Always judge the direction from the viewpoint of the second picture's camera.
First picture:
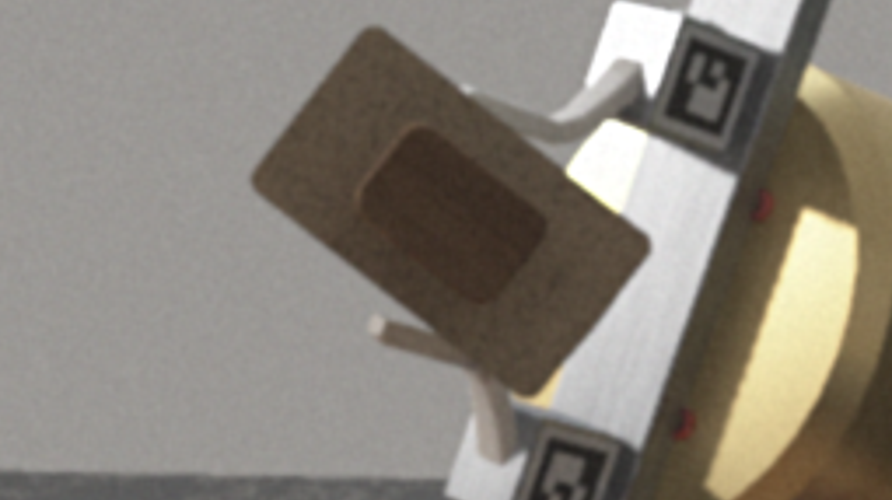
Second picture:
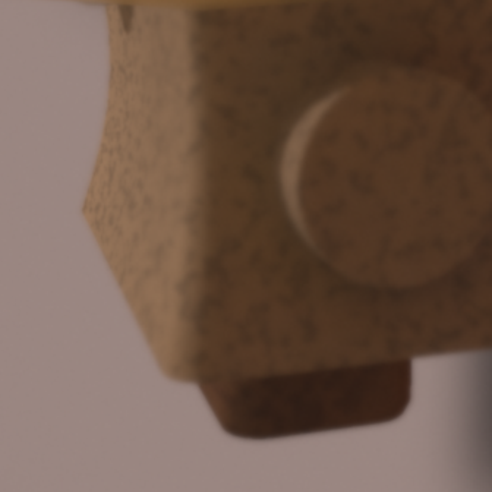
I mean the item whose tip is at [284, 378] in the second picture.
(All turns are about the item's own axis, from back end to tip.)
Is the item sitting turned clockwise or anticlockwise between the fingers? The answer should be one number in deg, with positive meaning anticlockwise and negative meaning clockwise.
19
